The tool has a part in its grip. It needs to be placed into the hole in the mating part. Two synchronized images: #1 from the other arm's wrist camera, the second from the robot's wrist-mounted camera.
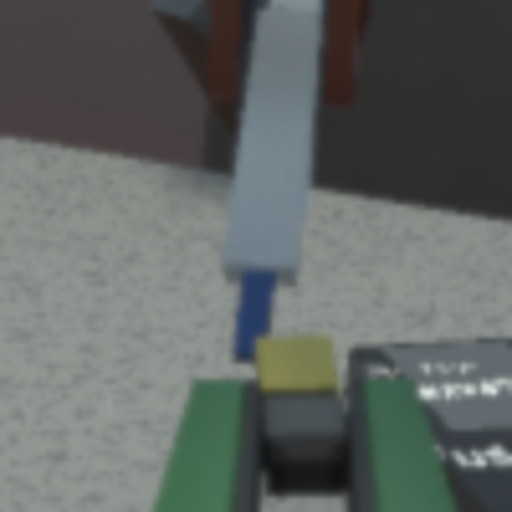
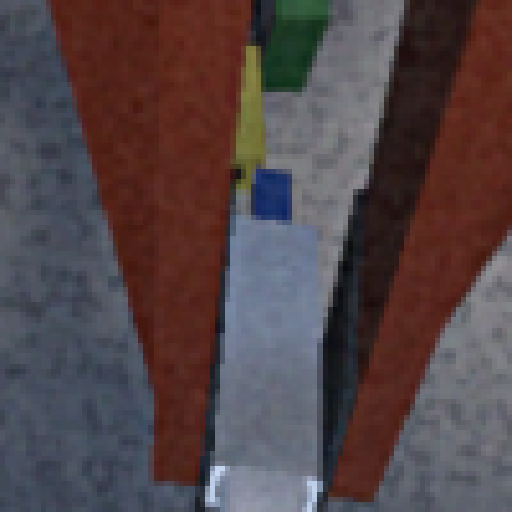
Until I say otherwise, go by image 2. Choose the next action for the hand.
Swing the part's back end 4° to the right and 31° further from the camera, pivoting on its leading end. Twist it 4° anticlockwise, as seen from its back end. Move the part 4.9 mm to the left. Then guide it straight in.
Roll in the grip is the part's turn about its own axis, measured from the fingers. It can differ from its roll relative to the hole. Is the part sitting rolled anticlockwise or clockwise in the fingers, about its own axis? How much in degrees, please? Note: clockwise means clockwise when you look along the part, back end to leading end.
Can't tell exactly from this view: somewhere between 39° clockwise and 1° anticlockwise. A closer look or another angle would help.
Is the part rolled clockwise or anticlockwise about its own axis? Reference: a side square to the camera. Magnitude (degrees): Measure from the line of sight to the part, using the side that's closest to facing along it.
Unclear from this view: somewhere between 30° clockwise and 31° anticlockwise. A closer look or another angle would help.
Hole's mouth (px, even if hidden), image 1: (292, 364)
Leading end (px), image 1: (248, 358)
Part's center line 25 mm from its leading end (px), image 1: (271, 182)
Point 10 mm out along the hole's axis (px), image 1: (287, 325)
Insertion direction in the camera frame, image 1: [0.07, 0.49, -0.87]
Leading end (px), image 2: (271, 180)
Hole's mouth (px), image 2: (221, 174)
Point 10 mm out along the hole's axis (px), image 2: (228, 263)
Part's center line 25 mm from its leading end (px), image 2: (267, 315)
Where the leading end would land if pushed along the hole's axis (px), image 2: (271, 171)
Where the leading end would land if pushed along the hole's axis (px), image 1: (249, 363)
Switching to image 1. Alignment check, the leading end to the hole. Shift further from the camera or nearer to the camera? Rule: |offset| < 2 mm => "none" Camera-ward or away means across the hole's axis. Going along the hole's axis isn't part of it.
none
